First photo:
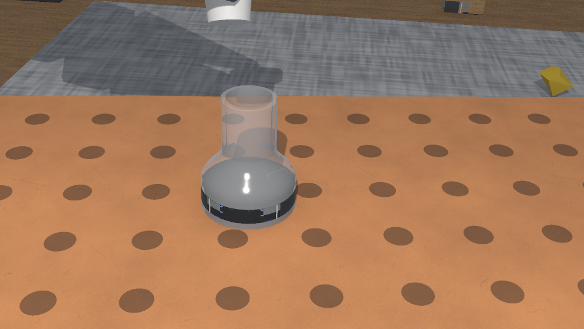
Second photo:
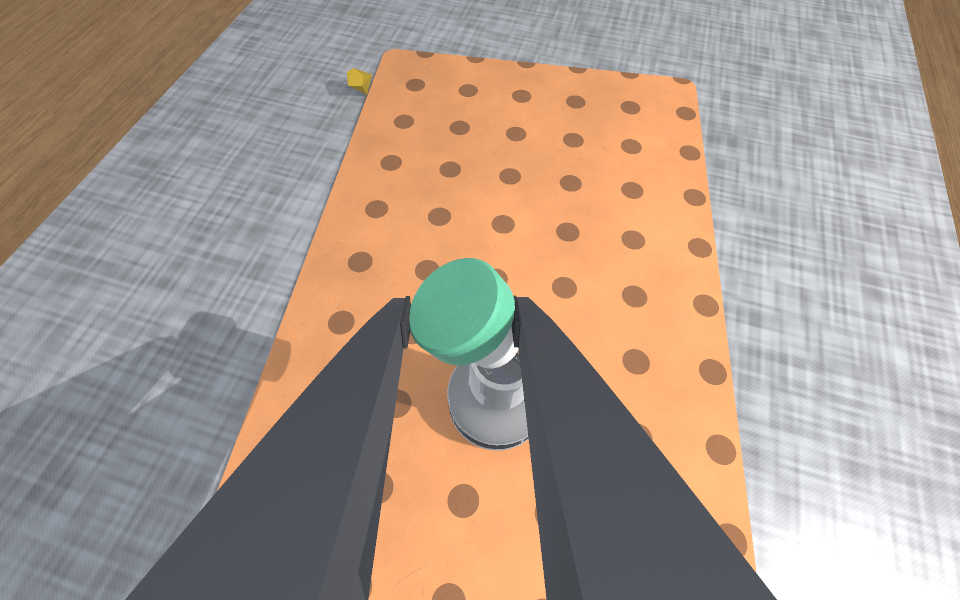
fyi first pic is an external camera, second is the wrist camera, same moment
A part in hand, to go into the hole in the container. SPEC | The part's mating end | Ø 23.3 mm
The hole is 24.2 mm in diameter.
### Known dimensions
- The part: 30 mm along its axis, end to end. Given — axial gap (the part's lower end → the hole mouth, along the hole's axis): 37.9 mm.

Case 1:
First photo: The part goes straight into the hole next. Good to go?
No. Swing the part's upper end 2 degrees right and 28 degrees toward the camera, pivoting on its leading end. Move the part 9.7 mm right and 4.1 mm toward the camera. Then slide it straight in.
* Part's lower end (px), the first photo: (229, 22)
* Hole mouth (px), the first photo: (249, 97)
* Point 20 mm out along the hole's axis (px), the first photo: (249, 60)
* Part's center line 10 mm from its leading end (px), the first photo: (228, 1)
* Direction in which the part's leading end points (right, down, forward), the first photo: [0.04, 1.00, 0.07]
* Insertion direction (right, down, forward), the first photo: [-0.04, 0.85, 0.52]
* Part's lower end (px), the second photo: (494, 340)
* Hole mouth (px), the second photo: (503, 357)
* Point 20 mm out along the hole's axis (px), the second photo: (506, 338)
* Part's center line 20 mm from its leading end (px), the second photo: (467, 316)
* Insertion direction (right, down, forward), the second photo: [-0.01, 0.48, 0.88]
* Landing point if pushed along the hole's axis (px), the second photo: (490, 377)
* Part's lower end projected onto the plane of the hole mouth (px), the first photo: (230, 93)

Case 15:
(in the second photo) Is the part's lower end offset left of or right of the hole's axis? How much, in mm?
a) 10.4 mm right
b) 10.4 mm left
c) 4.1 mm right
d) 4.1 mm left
d
